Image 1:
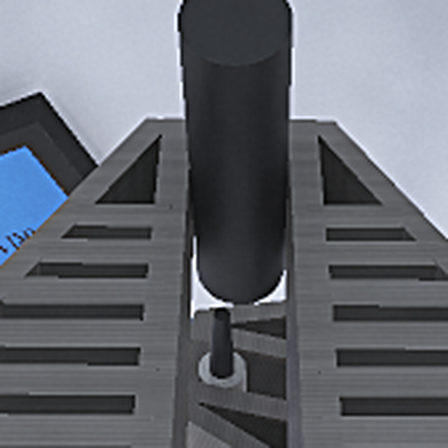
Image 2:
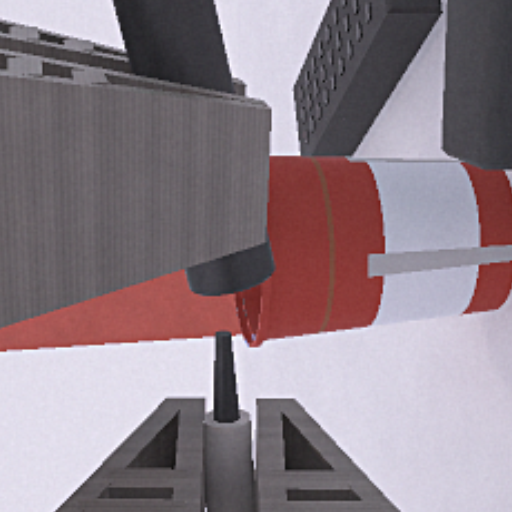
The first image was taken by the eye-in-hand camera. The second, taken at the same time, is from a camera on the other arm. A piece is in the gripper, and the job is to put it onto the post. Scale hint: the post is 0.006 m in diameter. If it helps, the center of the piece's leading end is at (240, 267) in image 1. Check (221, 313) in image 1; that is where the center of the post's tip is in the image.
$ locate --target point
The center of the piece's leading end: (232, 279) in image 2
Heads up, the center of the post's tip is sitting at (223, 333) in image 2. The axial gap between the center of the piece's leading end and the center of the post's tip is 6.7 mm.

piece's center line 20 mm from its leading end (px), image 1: (238, 163)
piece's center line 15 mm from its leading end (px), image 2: (198, 139)
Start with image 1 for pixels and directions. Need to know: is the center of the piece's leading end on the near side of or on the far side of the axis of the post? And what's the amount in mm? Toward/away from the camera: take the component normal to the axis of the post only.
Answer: 1.0 mm to the far side
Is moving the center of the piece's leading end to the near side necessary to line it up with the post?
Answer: yes
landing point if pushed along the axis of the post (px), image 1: (240, 306)
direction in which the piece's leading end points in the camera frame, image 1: [0.00, 0.51, 0.86]
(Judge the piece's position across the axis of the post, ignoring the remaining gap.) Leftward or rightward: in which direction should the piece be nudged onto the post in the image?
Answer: Leftward
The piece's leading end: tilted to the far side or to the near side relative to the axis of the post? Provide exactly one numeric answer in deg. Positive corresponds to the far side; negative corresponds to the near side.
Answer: 11
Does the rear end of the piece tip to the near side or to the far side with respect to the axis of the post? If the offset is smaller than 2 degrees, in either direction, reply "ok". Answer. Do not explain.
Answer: near side
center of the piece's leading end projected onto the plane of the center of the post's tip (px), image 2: (235, 339)
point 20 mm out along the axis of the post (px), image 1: (221, 187)
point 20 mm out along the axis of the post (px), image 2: (214, 148)
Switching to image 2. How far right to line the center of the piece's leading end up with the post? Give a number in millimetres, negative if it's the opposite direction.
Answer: -1.3
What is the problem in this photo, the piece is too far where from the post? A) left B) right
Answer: B
